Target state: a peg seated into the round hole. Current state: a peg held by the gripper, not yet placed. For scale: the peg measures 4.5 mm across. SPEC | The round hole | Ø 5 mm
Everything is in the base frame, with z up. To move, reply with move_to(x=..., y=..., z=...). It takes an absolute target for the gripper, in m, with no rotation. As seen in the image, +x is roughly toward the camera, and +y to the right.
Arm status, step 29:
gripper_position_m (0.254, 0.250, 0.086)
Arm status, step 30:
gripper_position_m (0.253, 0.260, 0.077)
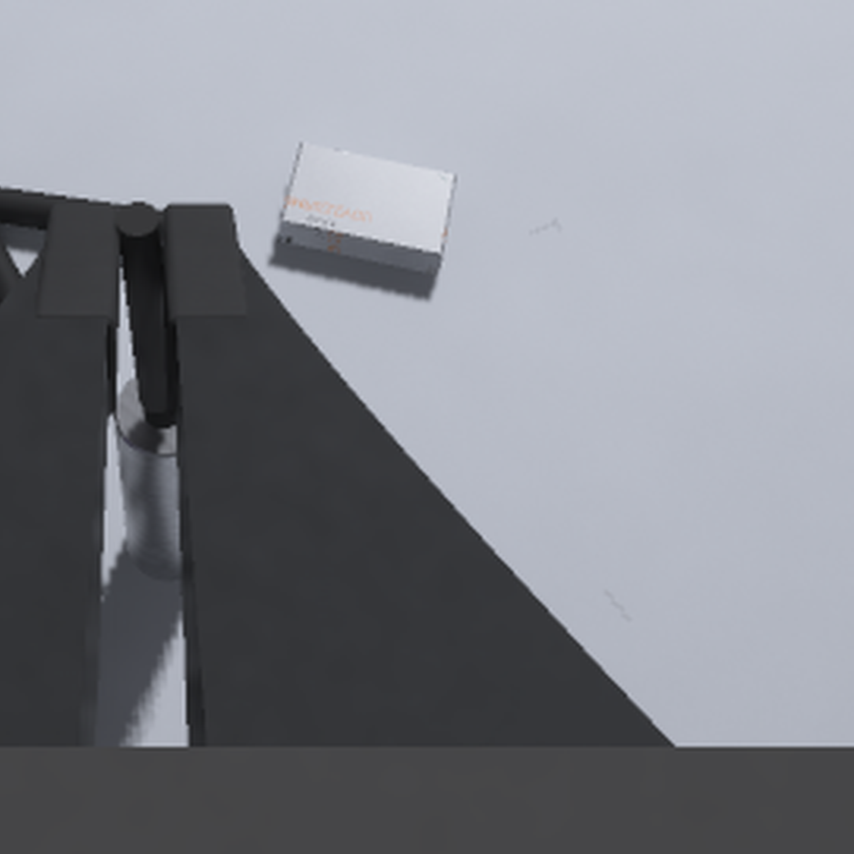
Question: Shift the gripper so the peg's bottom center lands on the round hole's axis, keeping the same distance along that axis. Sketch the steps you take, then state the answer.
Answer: Now at (0.253, 0.260, 0.077)
Move by (0.000, 0.001, 0.000)
x: 0.253 + 0.000 = 0.253
y: 0.260 + 0.001 = 0.261
z: 0.077 + 0.000 = 0.077
Answer: move_to(x=0.253, y=0.261, z=0.077)
